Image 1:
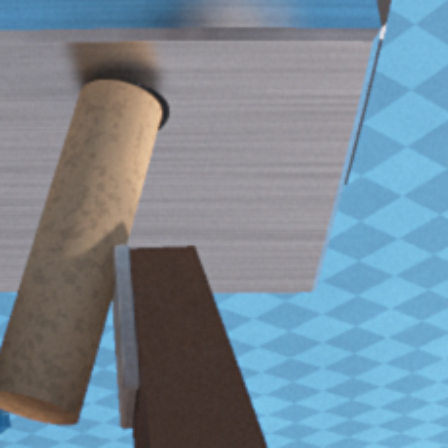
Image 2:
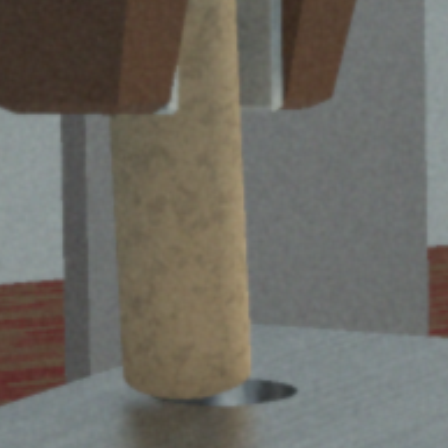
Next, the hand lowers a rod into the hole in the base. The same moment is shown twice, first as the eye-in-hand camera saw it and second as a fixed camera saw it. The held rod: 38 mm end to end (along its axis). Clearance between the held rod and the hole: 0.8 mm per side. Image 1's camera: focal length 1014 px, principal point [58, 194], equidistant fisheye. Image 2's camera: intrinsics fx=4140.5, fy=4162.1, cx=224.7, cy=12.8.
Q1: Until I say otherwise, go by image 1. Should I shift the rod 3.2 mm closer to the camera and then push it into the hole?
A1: Not yet. That move goes the wrong way. Tilt the rod's back end 12° right and 6° closer to the camera, pivoting on its leading end. Shift the rod 3.2 mm farther from the camera. Then guide it straight in.
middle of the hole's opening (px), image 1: [122, 112]
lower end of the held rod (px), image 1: [120, 104]
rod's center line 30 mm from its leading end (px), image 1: [52, 337]
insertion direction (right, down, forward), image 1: [0.06, -0.84, 0.54]
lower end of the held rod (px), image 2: [187, 372]
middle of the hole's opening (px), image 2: [223, 391]
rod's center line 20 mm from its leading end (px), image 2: [175, 133]
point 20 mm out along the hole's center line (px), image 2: [219, 137]
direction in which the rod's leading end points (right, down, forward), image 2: [0.04, 0.95, 0.32]
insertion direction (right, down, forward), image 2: [0.02, 1.00, 0.09]
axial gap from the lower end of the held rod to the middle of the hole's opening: 1.3 mm
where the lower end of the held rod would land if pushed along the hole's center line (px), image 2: [187, 389]
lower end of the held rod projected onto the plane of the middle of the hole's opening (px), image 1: [120, 95]
